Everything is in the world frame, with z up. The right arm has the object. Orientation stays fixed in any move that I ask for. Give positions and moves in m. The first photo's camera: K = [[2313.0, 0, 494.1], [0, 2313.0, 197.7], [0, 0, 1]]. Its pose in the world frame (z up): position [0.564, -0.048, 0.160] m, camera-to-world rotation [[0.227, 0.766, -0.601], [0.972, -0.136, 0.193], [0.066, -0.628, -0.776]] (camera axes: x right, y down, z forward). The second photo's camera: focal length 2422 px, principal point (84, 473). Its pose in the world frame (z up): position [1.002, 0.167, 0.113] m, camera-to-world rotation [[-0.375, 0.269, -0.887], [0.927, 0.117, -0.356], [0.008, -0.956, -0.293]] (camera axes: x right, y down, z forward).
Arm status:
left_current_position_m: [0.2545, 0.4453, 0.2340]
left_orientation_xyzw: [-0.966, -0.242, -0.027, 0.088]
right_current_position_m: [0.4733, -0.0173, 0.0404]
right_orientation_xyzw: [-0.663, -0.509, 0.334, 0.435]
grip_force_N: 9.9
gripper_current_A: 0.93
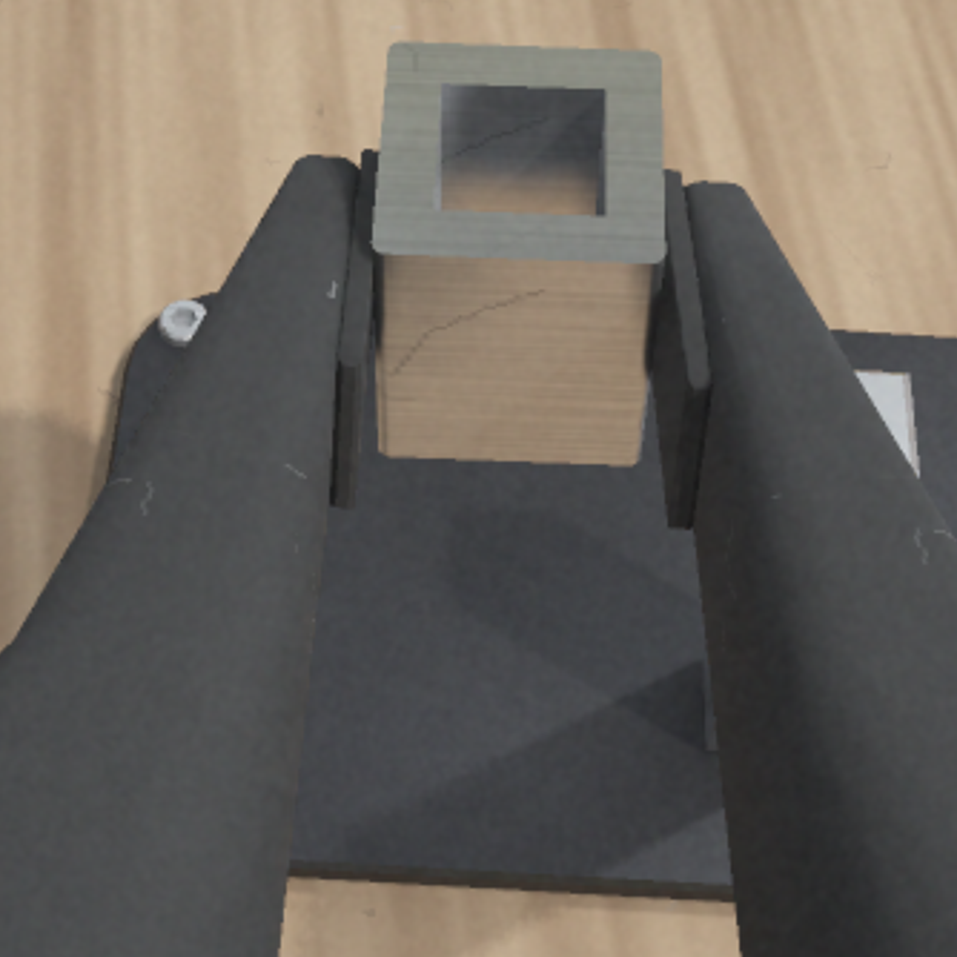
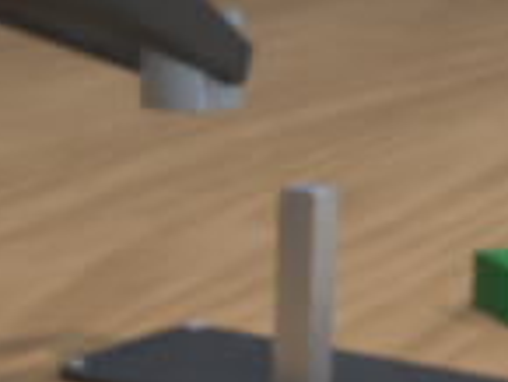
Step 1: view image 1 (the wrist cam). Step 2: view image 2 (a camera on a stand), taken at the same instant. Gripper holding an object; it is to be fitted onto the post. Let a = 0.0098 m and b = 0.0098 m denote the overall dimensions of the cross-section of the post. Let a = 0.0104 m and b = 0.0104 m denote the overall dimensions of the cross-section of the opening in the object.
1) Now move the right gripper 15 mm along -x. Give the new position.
[0.4583, -0.0173, 0.0404]

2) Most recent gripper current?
0.93 A
